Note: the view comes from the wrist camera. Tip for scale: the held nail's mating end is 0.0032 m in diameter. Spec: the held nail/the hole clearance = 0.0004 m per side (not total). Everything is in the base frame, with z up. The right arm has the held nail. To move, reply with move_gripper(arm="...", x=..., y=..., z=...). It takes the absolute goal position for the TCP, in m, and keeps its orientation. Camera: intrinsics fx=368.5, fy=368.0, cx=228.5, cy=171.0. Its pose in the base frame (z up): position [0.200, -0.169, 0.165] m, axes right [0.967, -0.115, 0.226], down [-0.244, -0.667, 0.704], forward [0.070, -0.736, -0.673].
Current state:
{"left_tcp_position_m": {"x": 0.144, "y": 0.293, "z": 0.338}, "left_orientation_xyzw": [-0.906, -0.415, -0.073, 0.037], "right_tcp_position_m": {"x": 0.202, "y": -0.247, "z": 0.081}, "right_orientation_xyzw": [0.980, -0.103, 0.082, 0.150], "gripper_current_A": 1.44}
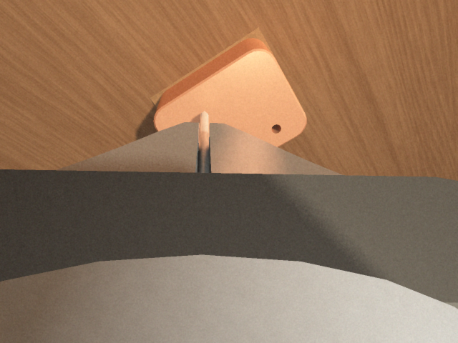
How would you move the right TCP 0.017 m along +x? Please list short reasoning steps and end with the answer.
Now at {"x": 0.202, "y": -0.247, "z": 0.081}
Move by {"x": 0.017, "y": 0.000, "z": 0.000}
x: 0.202 + 0.017 = 0.219
y: -0.247 + 0.000 = -0.247
z: 0.081 + 0.000 = 0.081
=> move_gripper(arm="right", x=0.219, y=-0.247, z=0.081)
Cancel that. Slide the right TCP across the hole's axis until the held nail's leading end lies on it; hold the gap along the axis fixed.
move_gripper(arm="right", x=0.229, y=-0.259, z=0.089)
